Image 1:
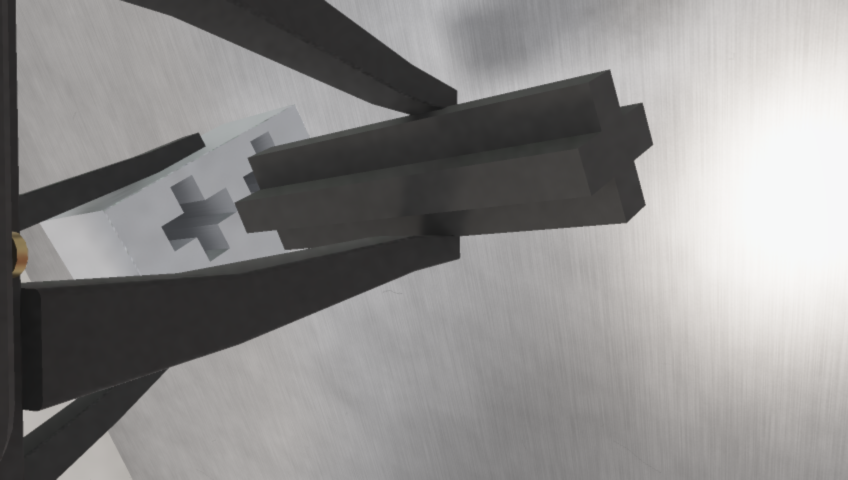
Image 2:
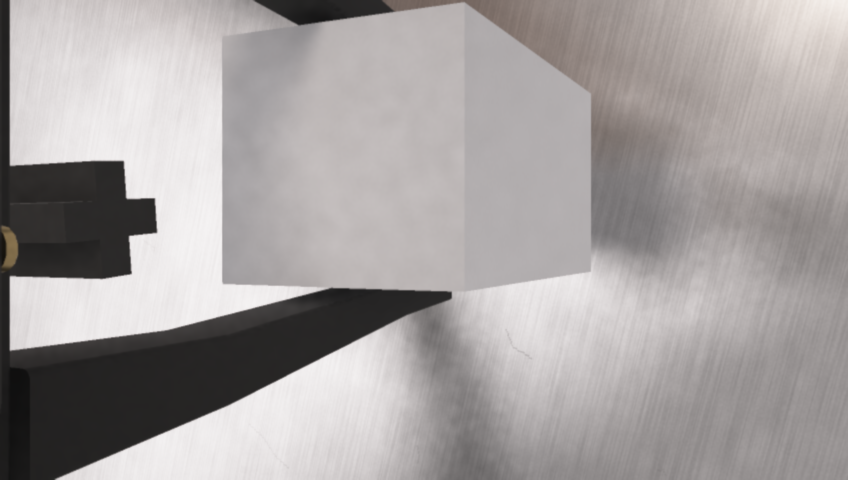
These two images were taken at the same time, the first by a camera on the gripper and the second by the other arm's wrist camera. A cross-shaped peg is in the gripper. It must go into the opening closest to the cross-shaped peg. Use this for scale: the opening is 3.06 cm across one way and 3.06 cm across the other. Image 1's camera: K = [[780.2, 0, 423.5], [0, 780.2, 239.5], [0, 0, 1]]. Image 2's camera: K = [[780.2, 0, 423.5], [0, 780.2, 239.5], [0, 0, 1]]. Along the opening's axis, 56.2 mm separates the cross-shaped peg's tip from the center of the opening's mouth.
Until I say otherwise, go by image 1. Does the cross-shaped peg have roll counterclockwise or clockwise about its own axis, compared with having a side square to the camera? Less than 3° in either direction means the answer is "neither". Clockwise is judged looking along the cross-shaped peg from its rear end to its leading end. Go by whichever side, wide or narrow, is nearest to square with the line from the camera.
counterclockwise
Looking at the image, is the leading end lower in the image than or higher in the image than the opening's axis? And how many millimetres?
higher, 2.8 mm
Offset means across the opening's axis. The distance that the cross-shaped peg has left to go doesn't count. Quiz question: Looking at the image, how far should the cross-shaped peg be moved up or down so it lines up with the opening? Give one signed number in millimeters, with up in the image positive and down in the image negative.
-2.8 mm
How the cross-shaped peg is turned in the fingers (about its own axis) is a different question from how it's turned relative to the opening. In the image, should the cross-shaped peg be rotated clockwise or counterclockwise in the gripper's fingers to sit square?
clockwise
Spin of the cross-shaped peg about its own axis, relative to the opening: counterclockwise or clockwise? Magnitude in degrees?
clockwise, 5°
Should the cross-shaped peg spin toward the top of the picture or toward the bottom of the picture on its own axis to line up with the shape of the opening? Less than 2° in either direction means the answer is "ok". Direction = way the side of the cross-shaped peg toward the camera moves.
down
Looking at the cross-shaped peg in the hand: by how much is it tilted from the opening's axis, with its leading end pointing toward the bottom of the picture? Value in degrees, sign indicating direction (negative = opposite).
0
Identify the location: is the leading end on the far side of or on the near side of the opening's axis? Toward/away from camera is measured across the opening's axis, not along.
near side
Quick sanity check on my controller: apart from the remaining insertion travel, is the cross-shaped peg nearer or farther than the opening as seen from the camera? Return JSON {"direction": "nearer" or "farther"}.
{"direction": "nearer"}
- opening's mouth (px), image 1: (201, 218)
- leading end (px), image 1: (278, 198)
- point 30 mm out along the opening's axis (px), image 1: (249, 211)
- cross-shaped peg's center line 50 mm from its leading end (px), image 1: (393, 181)
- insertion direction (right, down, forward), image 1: [-0.73, 0.06, 0.68]
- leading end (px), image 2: (113, 219)
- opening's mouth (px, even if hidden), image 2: (306, 195)
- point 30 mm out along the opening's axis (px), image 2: (206, 198)
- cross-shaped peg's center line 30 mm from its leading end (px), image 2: (34, 220)
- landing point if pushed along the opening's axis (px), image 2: (292, 216)
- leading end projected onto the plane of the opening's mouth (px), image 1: (182, 213)
